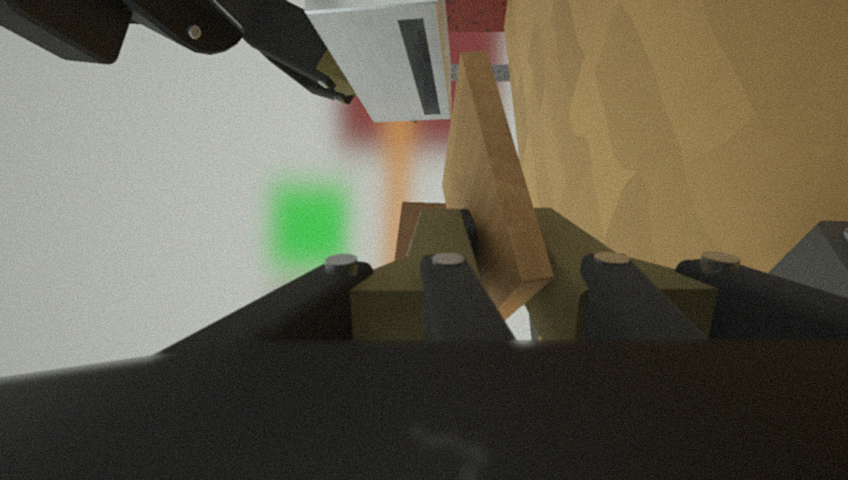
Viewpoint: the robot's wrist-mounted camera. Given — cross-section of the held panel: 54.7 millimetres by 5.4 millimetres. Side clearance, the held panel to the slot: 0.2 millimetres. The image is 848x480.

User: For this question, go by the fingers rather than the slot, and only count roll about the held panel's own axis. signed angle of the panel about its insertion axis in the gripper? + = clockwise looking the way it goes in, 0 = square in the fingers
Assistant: +3°
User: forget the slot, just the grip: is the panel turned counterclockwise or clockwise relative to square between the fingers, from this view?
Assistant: clockwise
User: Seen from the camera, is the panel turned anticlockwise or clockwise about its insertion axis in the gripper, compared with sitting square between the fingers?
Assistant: Clockwise
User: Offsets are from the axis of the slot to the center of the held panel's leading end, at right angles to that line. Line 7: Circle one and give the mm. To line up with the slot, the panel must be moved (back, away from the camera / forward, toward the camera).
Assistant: Back, away from the camera, 8.1 mm
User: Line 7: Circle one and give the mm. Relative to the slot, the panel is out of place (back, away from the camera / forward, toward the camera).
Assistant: Forward, toward the camera, 8.1 mm
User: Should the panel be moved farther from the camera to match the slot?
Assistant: Yes
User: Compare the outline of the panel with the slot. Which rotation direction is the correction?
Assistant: Counterclockwise
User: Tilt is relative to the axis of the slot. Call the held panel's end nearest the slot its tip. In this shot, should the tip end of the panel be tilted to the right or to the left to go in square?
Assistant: It should be tilted to the right.
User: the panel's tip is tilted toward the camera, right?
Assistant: no
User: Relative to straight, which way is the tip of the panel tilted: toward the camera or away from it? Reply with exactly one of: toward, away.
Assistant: away
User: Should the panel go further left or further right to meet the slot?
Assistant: left
